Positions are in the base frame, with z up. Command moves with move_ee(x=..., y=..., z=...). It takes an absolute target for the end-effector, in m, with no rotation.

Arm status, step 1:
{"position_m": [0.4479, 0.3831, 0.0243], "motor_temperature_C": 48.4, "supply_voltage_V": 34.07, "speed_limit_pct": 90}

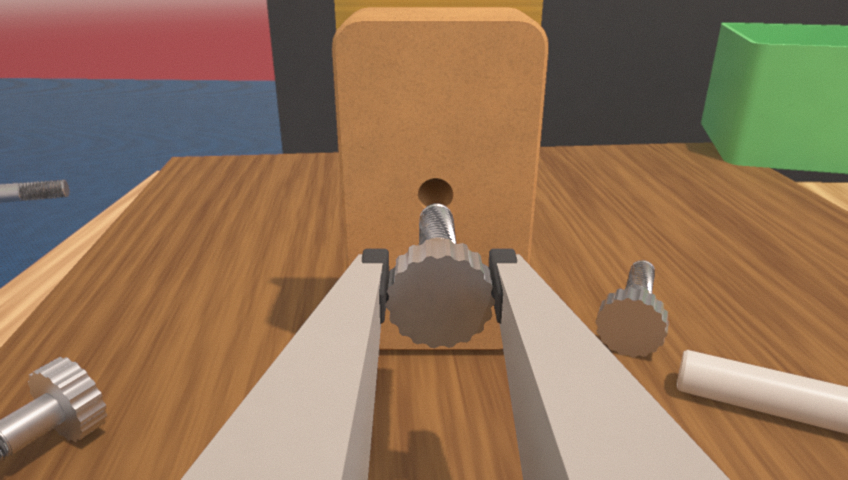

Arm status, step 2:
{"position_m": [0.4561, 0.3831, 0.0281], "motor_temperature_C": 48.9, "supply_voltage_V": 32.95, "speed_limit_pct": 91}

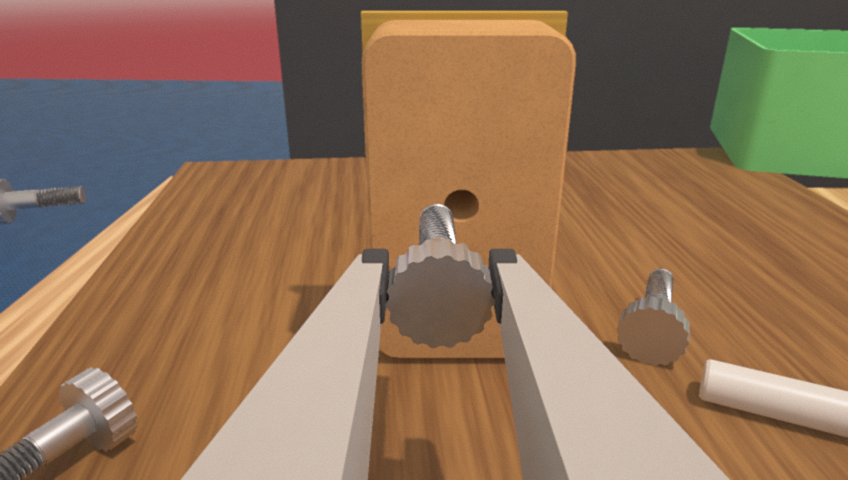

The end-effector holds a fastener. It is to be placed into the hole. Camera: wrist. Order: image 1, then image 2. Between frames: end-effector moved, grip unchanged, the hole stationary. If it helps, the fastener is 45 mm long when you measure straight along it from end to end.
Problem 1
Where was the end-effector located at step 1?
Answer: [0.4479, 0.3831, 0.0243]

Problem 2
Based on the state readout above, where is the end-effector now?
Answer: [0.4561, 0.3831, 0.0281]

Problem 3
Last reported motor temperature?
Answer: 48.9 C
